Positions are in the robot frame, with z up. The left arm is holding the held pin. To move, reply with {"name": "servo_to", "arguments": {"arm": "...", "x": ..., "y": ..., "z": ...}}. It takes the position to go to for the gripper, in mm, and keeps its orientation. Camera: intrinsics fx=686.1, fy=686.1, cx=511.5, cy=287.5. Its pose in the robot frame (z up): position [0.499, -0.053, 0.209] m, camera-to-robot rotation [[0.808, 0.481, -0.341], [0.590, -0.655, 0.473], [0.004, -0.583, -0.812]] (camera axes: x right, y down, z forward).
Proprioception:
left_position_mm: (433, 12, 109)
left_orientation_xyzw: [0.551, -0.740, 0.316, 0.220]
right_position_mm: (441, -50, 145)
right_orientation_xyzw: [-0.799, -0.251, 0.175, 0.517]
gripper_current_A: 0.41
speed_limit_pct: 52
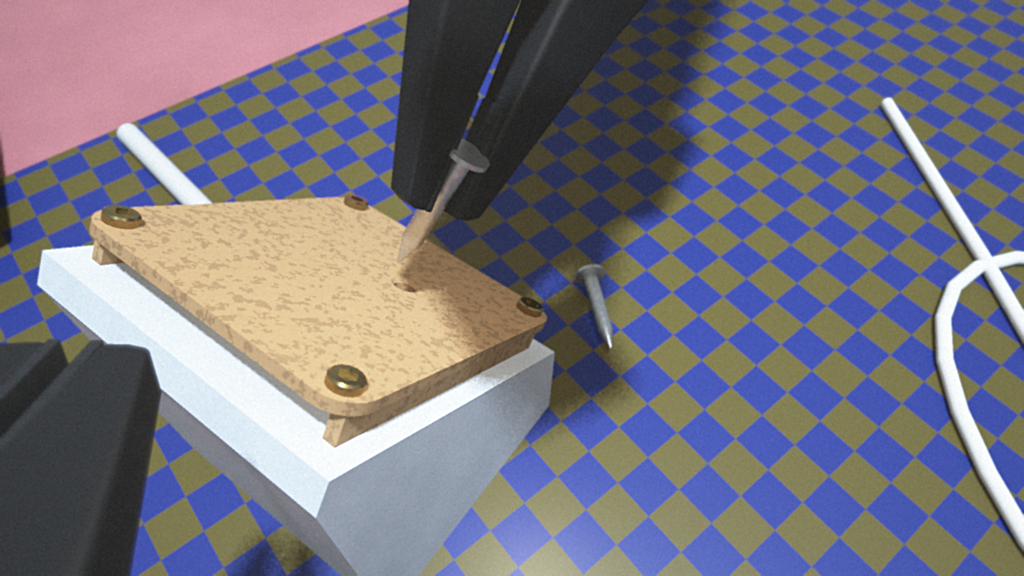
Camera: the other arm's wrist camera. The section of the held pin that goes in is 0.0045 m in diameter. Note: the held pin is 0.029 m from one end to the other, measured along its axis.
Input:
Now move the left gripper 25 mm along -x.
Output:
{"name": "servo_to", "arguments": {"arm": "left", "x": 408, "y": 12, "z": 109}}
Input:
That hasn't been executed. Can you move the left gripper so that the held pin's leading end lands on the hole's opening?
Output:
{"name": "servo_to", "arguments": {"arm": "left", "x": 430, "y": 15, "z": 95}}
